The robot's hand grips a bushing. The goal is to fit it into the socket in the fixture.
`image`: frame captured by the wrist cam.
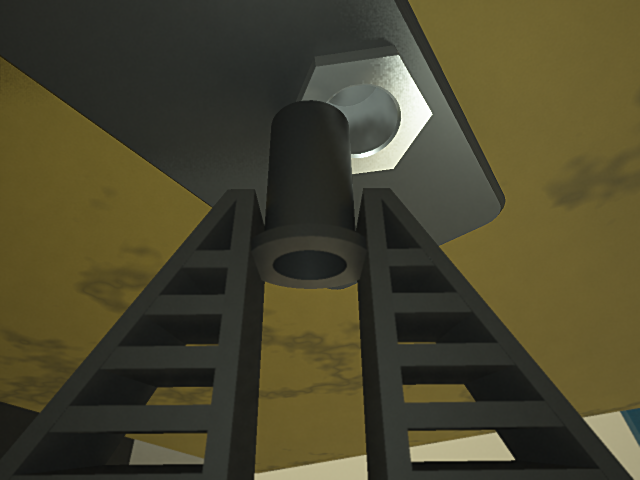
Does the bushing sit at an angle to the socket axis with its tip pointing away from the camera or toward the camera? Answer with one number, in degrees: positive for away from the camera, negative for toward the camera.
-12
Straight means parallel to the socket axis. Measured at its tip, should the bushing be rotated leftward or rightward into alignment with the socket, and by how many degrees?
Leftward, 6°
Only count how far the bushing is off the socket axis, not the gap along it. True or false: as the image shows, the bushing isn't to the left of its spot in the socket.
False
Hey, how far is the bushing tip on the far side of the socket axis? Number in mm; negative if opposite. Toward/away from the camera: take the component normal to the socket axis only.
-1.9
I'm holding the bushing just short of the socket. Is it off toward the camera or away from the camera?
It's off toward the camera.
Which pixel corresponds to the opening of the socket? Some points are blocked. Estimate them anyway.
(359, 123)
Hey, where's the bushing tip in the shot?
(310, 130)
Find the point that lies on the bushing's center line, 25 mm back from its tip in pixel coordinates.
(309, 245)
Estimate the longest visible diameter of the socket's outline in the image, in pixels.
79 px
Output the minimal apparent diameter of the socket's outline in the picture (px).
67 px
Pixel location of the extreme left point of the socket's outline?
(321, 131)
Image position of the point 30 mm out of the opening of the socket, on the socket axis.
(387, 236)
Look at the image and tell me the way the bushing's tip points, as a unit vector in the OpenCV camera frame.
[-0.01, -0.89, 0.46]
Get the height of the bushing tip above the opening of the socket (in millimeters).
1.9 mm
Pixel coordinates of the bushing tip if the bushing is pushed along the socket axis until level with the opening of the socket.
(309, 125)
